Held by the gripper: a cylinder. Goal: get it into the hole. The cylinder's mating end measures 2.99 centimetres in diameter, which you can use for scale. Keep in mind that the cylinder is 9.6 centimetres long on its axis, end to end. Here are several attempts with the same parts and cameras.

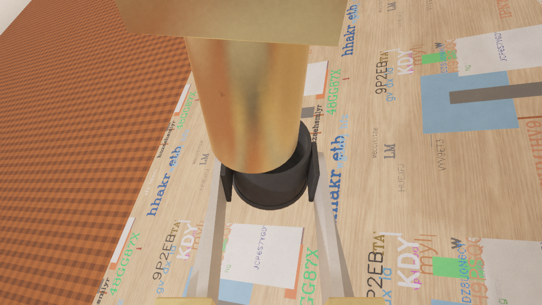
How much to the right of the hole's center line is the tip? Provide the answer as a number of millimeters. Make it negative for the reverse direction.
-6

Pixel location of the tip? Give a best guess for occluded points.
(254, 138)

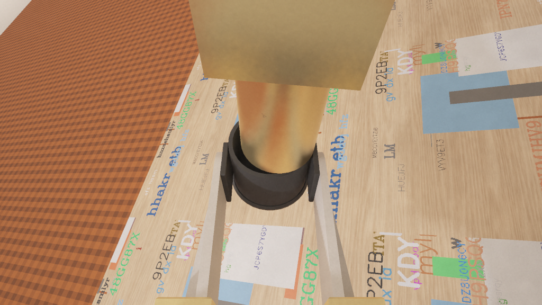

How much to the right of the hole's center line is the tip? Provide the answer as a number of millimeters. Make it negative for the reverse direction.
+3

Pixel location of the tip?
(277, 142)

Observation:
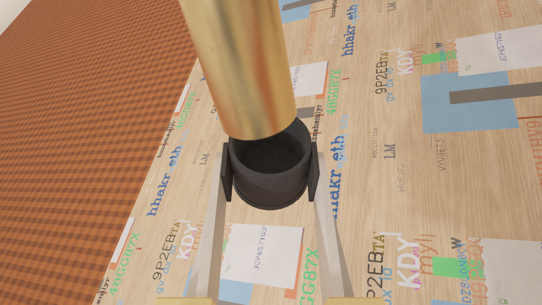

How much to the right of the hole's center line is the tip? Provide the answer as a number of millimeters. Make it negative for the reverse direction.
-4

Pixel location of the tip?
(259, 119)

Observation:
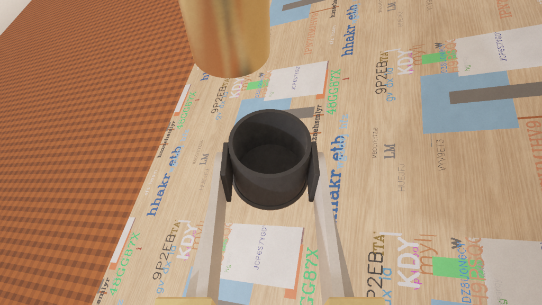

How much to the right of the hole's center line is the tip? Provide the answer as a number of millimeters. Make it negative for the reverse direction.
-13

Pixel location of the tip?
(231, 53)

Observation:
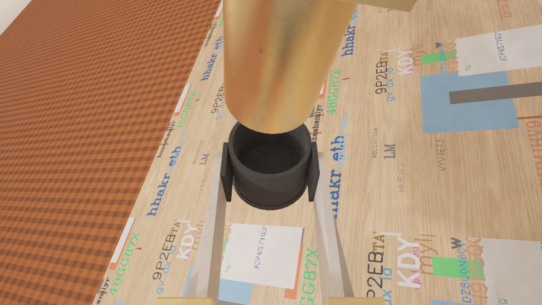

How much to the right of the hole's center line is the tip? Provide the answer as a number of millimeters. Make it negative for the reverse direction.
0

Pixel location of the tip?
(269, 96)

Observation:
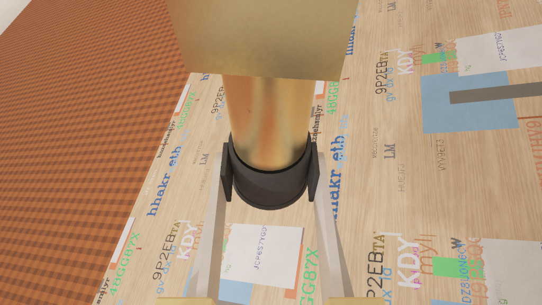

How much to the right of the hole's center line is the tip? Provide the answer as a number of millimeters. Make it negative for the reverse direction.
0

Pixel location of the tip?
(269, 140)

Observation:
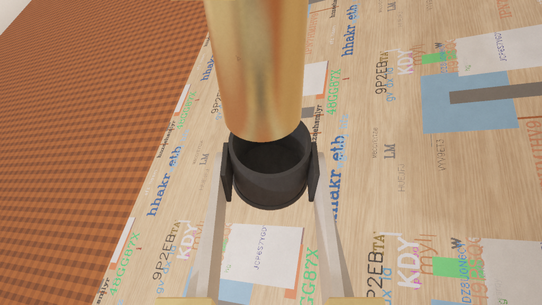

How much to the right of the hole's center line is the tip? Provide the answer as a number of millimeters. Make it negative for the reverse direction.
-3

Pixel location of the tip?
(262, 116)

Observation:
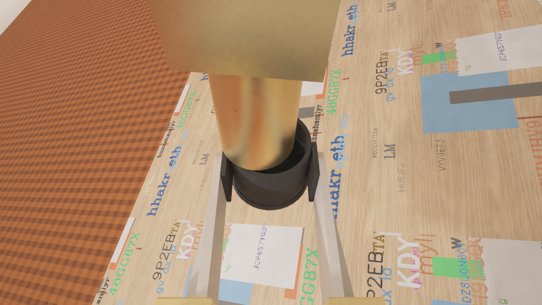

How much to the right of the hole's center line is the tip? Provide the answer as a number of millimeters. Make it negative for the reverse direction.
-5

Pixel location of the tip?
(257, 140)
